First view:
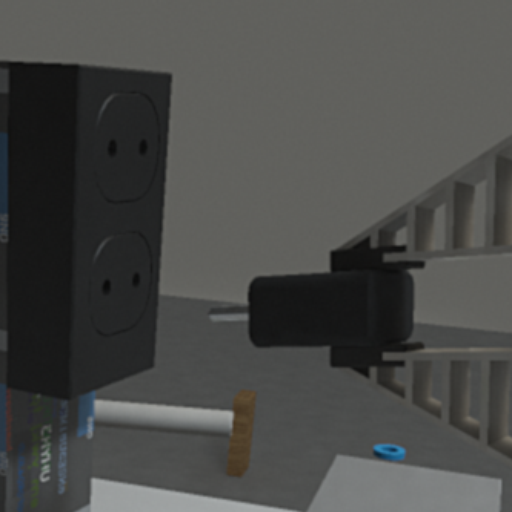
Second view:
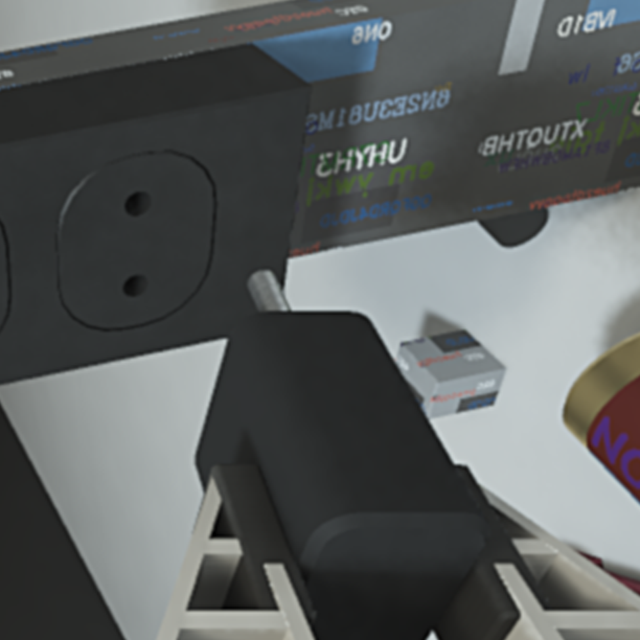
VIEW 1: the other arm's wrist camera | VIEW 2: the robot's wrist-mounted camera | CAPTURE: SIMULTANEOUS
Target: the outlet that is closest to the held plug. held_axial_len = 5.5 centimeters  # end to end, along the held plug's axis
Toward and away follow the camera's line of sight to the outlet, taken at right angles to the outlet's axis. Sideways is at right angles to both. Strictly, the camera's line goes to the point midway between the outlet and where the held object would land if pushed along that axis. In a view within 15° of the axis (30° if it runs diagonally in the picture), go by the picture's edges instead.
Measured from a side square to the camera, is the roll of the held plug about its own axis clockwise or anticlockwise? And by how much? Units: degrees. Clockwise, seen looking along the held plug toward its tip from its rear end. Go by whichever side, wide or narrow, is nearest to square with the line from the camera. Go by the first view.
Anticlockwise, 1°

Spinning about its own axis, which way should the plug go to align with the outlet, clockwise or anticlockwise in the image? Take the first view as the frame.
It should go anticlockwise.

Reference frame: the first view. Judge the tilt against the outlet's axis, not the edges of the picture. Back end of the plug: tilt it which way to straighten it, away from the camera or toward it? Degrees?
Away from the camera, 6°

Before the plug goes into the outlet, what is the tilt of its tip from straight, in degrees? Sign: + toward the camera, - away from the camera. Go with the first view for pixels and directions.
-6°

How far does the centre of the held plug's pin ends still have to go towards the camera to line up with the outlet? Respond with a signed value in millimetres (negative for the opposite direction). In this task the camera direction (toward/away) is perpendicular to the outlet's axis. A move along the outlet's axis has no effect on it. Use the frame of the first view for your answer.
5.4
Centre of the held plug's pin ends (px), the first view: (226, 313)
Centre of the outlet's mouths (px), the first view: (121, 284)
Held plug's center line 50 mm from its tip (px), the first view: (378, 307)
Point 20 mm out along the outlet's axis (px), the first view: (175, 292)
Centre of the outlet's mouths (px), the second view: (136, 245)
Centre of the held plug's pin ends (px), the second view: (247, 325)
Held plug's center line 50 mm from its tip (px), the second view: (355, 578)
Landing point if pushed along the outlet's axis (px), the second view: (161, 221)
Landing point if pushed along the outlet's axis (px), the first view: (127, 297)
